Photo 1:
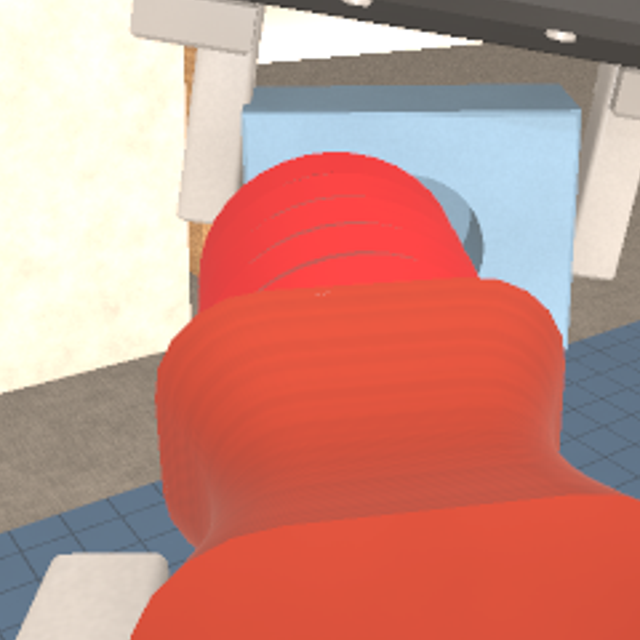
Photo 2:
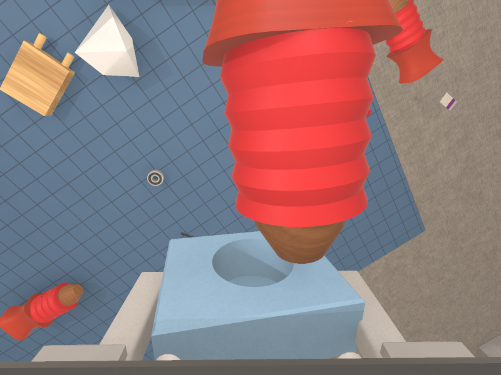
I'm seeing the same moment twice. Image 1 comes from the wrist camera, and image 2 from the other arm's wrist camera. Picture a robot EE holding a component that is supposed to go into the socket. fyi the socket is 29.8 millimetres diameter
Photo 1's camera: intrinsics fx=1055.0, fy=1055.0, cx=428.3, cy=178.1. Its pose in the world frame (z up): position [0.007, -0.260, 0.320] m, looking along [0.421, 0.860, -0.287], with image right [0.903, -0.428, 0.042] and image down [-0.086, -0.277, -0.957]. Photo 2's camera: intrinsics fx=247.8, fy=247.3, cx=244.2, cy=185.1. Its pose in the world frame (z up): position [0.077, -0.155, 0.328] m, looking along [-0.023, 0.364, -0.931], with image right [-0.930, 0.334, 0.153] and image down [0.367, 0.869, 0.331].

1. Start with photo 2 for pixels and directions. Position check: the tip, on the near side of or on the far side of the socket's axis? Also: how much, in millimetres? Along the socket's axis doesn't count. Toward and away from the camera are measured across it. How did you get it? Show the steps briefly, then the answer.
Photo 2: tip at (299, 248), socket at (252, 259)
Photo 1: tip at (320, 228), socket at (402, 252)
Let g be the gap along the axis, d the offset away from photo 2's camera, and s the offset to the right in photo 2
s ≈ 16.3 mm
In photo 2 it looks 3.7 mm out along the axis: 0.83 g + 0.56 d - 0.06 s = 3.7
In photo 1 it looks -6.3 mm out along the axis: 0.39 g + 0.81 d - 0.43 s = -6.3
Solving: g = 7.5 mm, d = -2.7 mm
Final answer: 2.7 mm to the near side
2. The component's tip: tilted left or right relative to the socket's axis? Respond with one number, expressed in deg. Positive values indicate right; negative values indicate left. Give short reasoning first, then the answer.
Tip at (299, 248)
50 mm back along its center line: (293, 93)
If it were straight, that would be at (311, 92)
The difference has a component of 17.8 px left
At about 3.64 px/mm, that's 17.8 / 3.64 = 4.9 mm
Its rear end leans asin(4.9 / 50) = 6° that way, so its tip points right
Final answer: 6
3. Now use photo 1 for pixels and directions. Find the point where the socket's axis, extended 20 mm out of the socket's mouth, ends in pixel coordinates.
(410, 299)
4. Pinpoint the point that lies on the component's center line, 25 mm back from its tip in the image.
(335, 292)
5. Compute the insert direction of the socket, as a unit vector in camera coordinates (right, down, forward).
[-0.09, -0.32, 0.94]
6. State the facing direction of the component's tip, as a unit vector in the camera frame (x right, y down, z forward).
[-0.18, -0.34, 0.92]
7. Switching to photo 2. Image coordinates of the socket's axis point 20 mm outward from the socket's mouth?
(253, 209)
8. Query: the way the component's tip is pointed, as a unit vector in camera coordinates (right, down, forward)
[0.10, 0.95, 0.30]
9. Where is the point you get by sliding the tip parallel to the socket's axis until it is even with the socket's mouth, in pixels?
(298, 267)
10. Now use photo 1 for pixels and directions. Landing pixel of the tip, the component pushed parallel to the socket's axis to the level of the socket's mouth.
(321, 213)
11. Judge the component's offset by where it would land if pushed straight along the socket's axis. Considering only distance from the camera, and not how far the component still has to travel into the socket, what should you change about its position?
Move it farther from the camera
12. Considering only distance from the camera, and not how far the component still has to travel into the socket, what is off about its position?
It is too close to the camera
